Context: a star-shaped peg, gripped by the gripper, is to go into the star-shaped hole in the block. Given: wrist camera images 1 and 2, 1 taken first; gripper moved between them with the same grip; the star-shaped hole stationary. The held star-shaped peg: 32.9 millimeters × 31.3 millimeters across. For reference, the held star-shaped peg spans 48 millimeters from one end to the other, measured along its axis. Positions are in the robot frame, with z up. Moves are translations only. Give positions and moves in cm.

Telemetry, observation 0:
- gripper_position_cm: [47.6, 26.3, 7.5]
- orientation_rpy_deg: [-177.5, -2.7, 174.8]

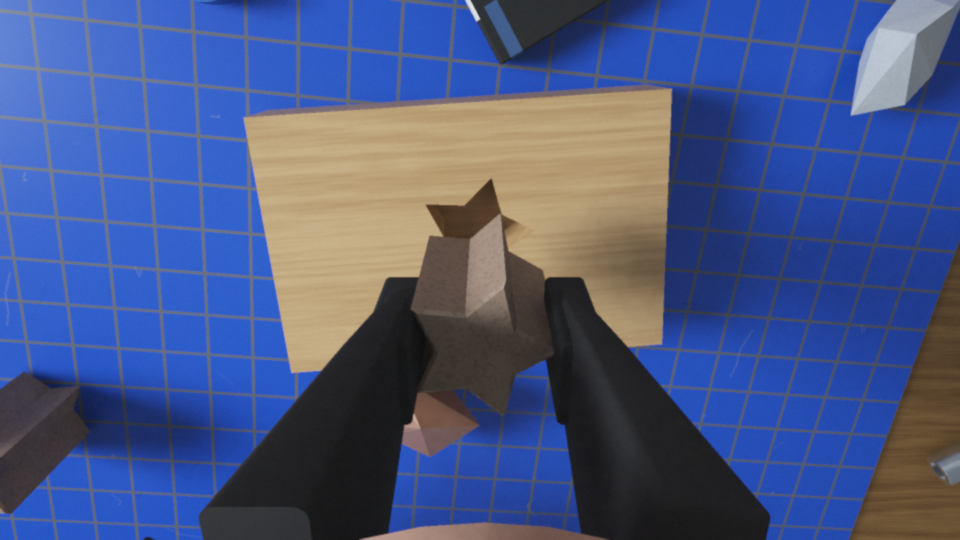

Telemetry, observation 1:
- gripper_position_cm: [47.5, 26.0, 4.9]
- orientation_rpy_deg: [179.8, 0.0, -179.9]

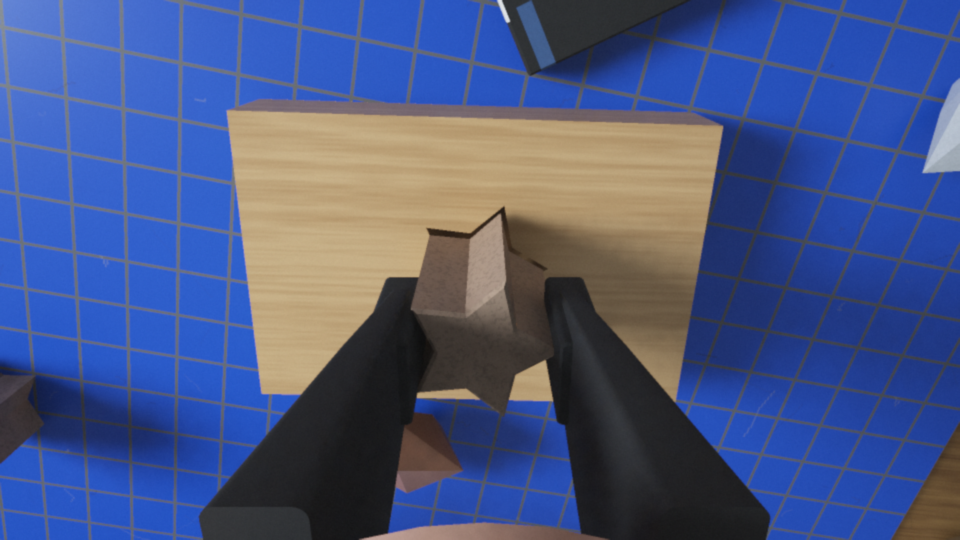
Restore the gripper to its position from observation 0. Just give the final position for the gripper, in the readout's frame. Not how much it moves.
[47.6, 26.3, 7.5]
